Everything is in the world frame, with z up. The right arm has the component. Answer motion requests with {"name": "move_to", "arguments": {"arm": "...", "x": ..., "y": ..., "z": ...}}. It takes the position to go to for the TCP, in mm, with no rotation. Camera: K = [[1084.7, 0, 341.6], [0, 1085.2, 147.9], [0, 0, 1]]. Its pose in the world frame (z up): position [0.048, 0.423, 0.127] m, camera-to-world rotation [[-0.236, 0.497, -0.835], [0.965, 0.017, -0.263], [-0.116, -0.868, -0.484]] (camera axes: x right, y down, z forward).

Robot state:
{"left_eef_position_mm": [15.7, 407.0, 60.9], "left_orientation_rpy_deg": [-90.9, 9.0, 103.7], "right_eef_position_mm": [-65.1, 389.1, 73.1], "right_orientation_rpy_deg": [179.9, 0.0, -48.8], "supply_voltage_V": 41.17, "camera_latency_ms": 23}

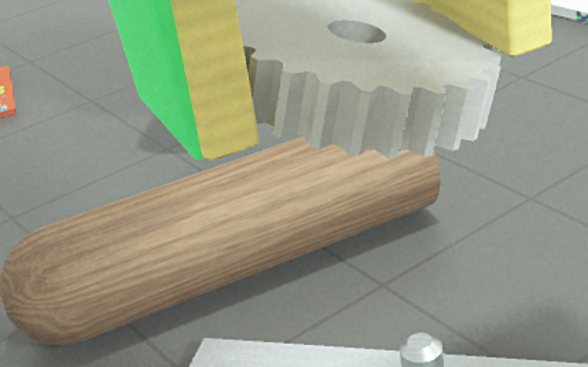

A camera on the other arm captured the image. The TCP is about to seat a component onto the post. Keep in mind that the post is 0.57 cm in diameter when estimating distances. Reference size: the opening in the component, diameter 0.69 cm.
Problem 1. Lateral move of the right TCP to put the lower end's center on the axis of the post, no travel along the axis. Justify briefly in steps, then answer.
Now at [-65.1, 389.1, 73.1]
Move by [2.7, 6.5, 0.0]
x: -65.1 + 2.7 = -62.4
y: 389.1 + 6.5 = 395.6
z: 73.1 + 0.0 = 73.1
Answer: {"name": "move_to", "arguments": {"arm": "right", "x": -62.4, "y": 395.6, "z": 73.1}}
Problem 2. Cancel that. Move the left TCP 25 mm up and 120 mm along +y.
{"name": "move_to", "arguments": {"arm": "left", "x": 15.7, "y": 527.0, "z": 85.9}}
